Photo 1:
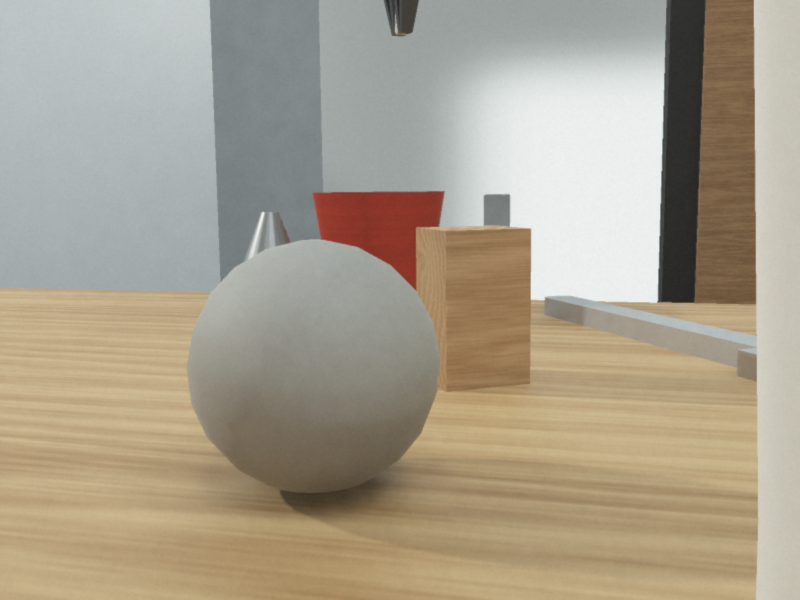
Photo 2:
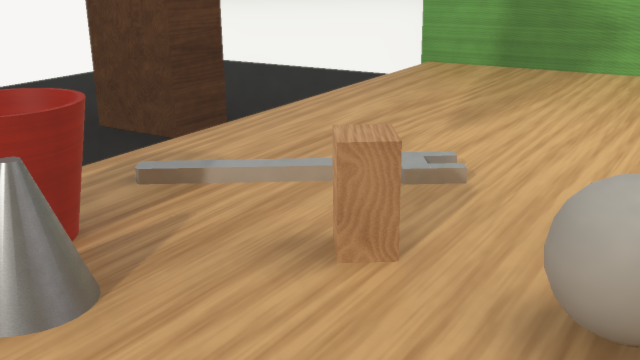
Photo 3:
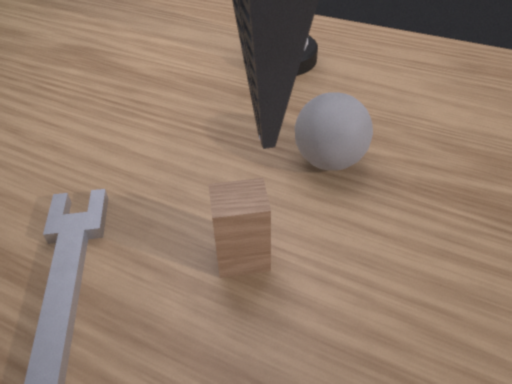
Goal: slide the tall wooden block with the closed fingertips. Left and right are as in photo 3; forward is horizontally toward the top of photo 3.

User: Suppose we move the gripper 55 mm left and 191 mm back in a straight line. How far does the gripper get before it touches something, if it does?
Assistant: All the way
